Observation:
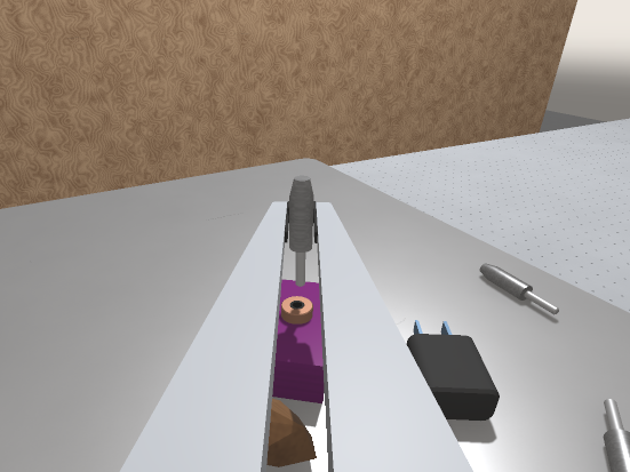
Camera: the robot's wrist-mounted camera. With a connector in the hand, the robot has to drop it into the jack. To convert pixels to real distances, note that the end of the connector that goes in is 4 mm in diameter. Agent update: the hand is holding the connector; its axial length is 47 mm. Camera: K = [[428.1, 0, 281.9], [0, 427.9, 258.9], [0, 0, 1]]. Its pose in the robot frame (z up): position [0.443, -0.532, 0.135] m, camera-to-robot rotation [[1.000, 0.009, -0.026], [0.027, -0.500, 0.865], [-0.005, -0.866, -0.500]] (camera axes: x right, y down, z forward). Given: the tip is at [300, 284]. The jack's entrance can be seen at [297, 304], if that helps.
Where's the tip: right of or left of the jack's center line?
Right
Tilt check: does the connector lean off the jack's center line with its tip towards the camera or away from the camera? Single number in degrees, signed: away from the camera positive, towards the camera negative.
0
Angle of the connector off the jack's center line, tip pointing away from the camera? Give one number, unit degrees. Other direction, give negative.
0
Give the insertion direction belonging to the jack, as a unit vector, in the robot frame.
[0.00, 0.00, -1.00]
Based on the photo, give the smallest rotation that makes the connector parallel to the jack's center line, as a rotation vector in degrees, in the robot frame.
[0, 0, 0]
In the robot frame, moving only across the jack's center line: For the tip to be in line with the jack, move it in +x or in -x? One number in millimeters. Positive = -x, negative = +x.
+1.2
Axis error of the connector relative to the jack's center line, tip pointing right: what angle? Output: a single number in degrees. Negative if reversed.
0
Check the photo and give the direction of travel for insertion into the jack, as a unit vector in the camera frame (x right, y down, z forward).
[0.01, 0.87, 0.50]
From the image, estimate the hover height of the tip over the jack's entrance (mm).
9.9
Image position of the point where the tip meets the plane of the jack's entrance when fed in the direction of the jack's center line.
[299, 303]
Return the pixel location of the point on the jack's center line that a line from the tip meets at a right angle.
[297, 285]
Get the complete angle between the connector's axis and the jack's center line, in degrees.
0
